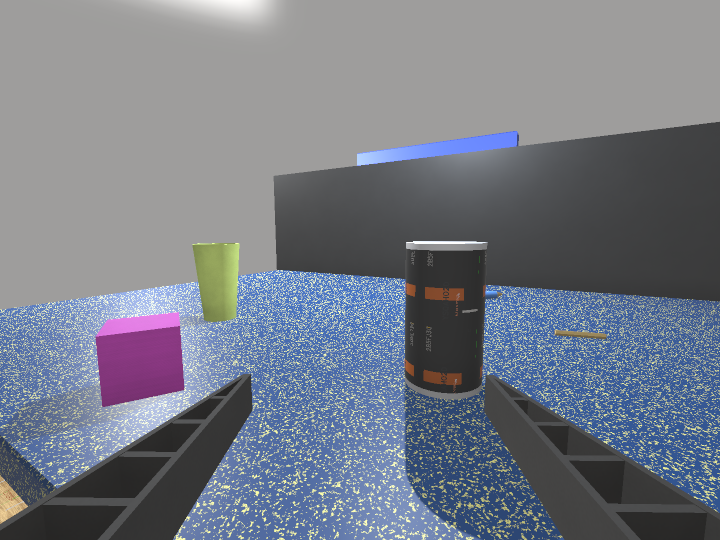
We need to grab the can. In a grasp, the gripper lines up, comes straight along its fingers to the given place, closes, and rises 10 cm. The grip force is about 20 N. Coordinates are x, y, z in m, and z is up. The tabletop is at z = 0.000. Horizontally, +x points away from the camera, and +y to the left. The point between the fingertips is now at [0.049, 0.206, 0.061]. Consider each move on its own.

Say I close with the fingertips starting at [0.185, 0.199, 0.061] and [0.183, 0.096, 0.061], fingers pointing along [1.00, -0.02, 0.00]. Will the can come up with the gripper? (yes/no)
yes

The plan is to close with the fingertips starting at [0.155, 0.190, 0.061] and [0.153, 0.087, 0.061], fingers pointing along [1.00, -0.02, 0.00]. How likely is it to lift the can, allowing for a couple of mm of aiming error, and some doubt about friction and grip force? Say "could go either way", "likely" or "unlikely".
unlikely

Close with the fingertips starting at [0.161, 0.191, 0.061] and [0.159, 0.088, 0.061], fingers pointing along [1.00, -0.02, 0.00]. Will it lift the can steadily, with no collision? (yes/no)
no

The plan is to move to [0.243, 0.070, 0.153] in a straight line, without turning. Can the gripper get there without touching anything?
No

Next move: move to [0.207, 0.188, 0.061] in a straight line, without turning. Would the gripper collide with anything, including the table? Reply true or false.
true

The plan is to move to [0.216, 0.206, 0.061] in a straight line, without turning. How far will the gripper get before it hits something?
About 0.114 m
